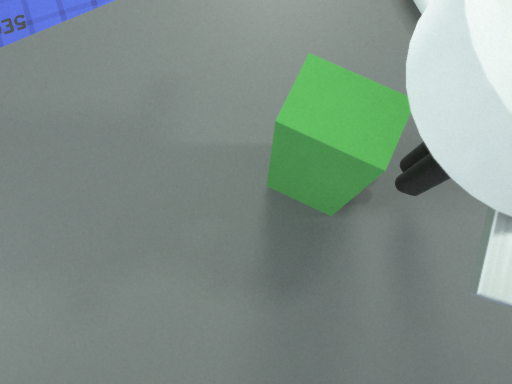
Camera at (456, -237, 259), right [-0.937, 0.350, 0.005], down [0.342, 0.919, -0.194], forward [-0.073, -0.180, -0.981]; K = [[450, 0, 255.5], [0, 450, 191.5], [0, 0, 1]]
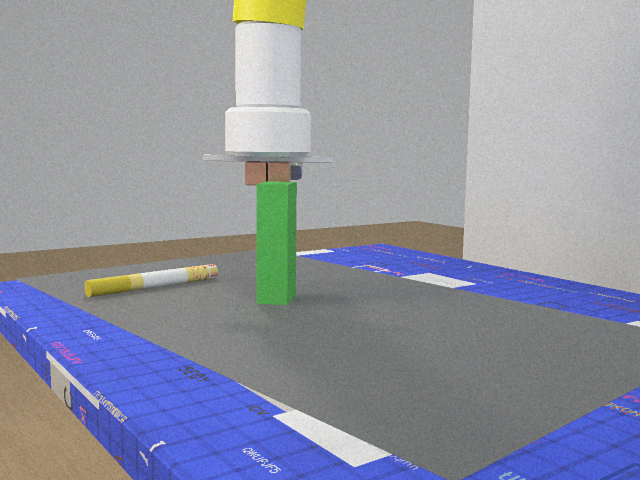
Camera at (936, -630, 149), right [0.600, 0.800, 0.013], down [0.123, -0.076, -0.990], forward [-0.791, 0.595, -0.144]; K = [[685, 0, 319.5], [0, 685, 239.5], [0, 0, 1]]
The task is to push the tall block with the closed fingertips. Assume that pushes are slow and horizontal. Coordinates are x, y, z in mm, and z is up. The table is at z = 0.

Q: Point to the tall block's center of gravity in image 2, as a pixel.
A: (277, 241)
